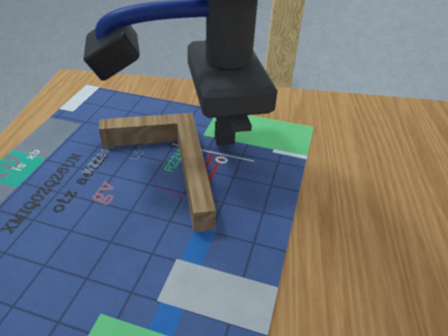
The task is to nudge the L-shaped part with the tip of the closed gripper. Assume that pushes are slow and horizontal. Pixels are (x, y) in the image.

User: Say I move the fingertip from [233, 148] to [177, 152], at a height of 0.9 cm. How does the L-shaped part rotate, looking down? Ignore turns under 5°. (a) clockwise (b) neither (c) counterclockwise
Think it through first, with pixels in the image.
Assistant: In the image, it goes mostly left.
The center of mass is at [172, 151].
The push's line passes through the center of mass.
Pushing left, through the center of mass, slides it with almost no turn.
Answer: b
